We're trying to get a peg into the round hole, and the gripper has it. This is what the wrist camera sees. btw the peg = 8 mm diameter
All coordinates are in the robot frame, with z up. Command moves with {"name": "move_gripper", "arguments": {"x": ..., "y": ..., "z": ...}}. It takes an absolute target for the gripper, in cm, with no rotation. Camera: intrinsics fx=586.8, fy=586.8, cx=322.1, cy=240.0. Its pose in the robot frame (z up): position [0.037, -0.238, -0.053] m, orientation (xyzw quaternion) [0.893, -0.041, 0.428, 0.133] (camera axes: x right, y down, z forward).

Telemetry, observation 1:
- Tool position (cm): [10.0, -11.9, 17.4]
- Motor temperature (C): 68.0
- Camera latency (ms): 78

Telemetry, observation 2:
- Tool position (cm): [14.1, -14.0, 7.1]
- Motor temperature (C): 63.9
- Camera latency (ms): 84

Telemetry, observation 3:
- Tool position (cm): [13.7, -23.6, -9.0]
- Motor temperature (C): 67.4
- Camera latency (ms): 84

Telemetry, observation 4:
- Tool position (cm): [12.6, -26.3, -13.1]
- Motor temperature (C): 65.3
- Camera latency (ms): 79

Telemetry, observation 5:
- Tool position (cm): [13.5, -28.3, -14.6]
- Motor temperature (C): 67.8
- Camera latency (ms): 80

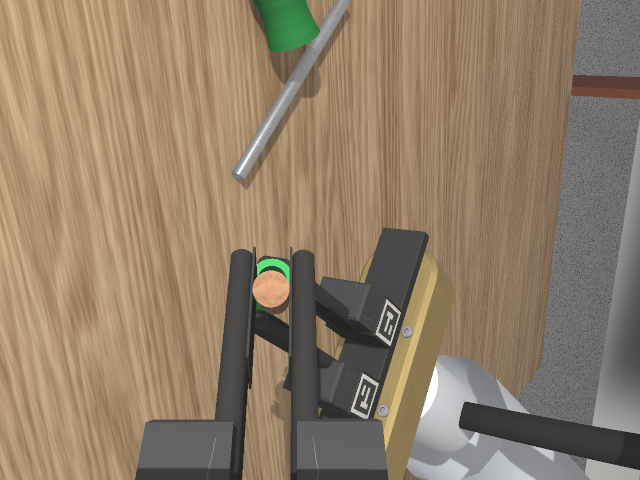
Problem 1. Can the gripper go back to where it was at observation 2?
{"name": "move_gripper", "arguments": {"x": 14.1, "y": -14.0, "z": 7.1}}
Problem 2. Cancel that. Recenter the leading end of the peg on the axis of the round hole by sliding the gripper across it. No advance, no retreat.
{"name": "move_gripper", "arguments": {"x": 13.8, "y": -27.7, "z": -14.9}}
